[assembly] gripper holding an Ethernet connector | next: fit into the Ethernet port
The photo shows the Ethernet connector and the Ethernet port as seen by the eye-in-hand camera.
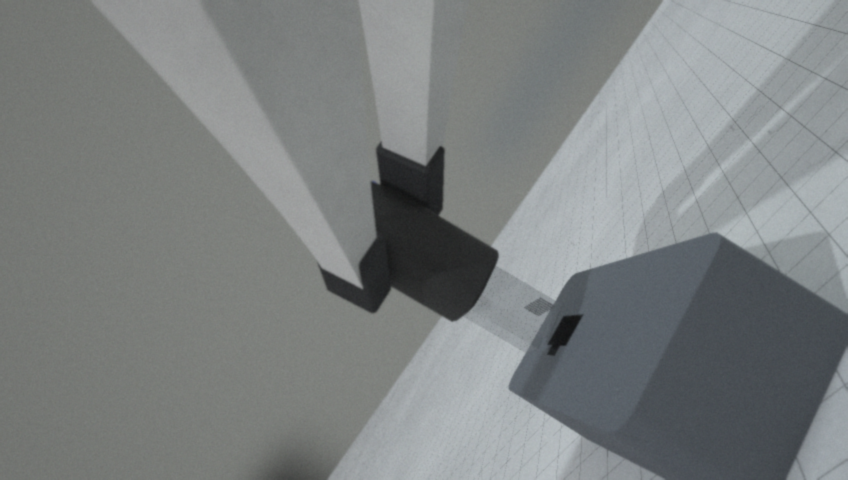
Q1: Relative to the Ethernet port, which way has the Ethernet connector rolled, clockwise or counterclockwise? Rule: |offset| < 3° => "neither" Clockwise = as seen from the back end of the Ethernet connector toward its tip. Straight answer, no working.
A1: Counterclockwise

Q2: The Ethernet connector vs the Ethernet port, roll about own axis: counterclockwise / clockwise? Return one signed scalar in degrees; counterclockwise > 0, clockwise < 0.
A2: 16

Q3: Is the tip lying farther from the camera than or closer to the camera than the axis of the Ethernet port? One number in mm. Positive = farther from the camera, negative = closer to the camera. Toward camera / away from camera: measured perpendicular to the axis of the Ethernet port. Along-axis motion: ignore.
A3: -0.2

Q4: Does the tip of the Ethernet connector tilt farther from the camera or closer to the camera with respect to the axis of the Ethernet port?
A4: Farther

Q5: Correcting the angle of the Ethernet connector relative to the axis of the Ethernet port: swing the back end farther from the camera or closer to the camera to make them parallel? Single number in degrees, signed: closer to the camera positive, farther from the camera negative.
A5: -3

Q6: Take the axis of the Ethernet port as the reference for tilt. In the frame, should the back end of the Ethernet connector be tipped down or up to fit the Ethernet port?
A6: up

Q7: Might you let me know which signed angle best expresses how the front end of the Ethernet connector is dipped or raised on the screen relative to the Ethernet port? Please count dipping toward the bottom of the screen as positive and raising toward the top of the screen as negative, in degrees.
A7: -2°
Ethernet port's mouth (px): x=564, y=330
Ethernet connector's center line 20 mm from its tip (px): x=454, y=275
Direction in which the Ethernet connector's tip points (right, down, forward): [0.86, 0.51, 0.04]
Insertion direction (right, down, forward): [0.85, 0.53, -0.02]
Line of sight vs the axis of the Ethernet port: 75°
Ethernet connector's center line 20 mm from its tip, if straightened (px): x=455, y=271
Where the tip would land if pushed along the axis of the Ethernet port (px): x=560, y=337
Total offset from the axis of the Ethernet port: 1.7 mm
